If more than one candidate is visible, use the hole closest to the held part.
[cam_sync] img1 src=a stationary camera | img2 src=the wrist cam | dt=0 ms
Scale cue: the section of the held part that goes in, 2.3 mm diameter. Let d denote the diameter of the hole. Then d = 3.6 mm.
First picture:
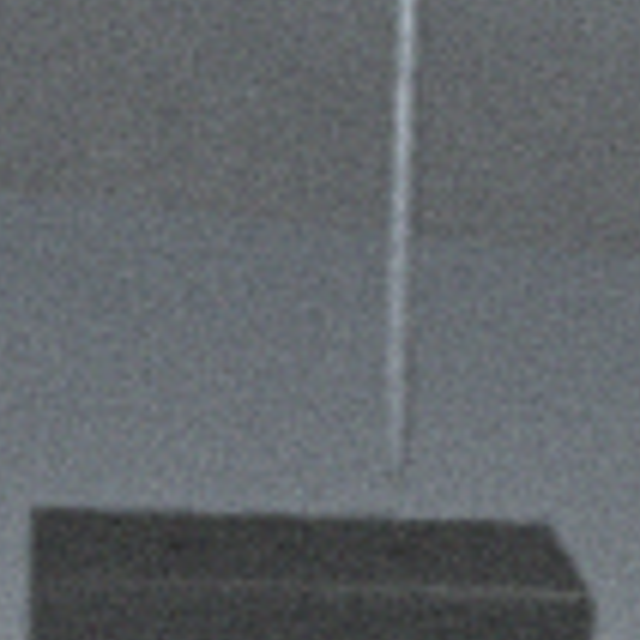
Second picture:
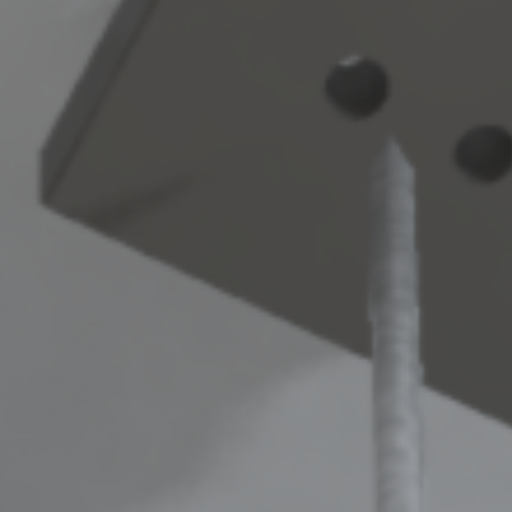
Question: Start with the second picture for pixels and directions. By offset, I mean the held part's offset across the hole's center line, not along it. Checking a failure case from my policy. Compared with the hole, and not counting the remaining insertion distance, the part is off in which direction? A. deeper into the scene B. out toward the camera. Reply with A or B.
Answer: A
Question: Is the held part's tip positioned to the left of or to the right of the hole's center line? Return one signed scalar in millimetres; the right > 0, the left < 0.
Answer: 1
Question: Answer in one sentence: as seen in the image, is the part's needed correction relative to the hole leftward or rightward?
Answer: Its needed correction is leftward.
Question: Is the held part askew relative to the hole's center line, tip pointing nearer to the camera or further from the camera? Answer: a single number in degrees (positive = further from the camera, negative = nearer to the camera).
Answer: -7
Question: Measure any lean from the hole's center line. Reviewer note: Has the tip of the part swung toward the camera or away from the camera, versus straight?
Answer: The tip has swung 7° toward the camera.
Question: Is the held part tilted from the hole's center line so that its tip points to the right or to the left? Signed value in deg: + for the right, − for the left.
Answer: 6
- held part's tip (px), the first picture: [395, 490]
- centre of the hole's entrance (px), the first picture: [412, 552]
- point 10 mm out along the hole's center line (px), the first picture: [418, 423]
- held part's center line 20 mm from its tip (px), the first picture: [403, 228]
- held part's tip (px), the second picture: [389, 138]
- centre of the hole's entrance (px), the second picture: [356, 89]
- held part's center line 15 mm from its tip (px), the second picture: [394, 308]
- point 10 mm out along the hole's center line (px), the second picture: [373, 169]
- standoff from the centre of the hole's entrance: 5 mm
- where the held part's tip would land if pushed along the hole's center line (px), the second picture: [380, 101]
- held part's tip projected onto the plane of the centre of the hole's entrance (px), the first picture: [392, 551]
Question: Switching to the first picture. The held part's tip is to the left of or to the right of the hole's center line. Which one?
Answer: left
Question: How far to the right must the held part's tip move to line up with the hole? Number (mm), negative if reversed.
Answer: 2
